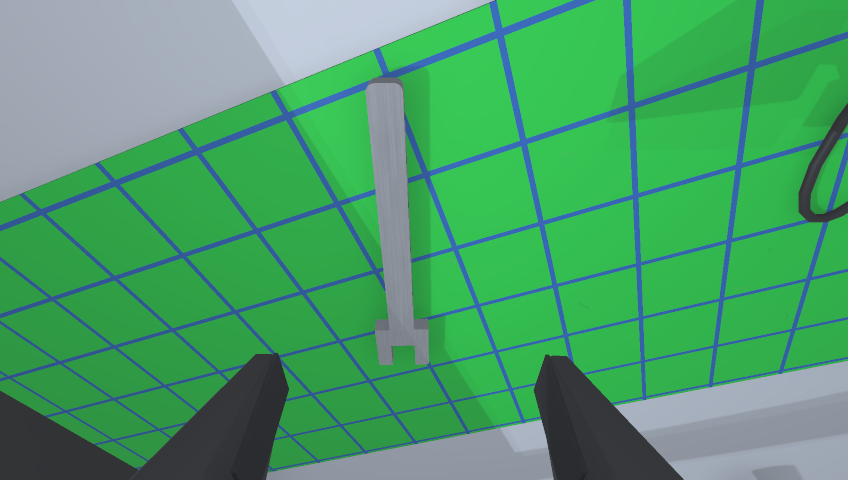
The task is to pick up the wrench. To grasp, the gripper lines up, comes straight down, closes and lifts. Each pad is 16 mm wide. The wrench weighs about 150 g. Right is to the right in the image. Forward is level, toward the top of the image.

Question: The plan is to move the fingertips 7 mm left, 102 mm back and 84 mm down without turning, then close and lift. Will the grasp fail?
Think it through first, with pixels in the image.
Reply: Open fingertips: (348, 354) and (462, 354)
Their height above the table: 4 mm
Way in: clear.
The fingers overlap it by 3 mm from their tips.
Width at the pads: 29 mm
Once gripped, the pads press on it head-on.
Weight: about 150 g
Center of mass: (397, 266), 67 mm horizontally from the middle of where it's gripped
The pads can hold that.
Answer: No
